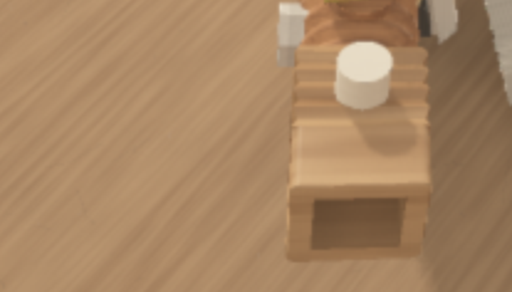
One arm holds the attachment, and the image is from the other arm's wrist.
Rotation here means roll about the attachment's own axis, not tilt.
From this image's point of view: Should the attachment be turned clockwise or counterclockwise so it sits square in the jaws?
Counterclockwise
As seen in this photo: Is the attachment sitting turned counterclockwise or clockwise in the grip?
Clockwise
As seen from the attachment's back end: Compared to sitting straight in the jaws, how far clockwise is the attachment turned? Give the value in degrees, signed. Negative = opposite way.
-11
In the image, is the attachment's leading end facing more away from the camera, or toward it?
Toward
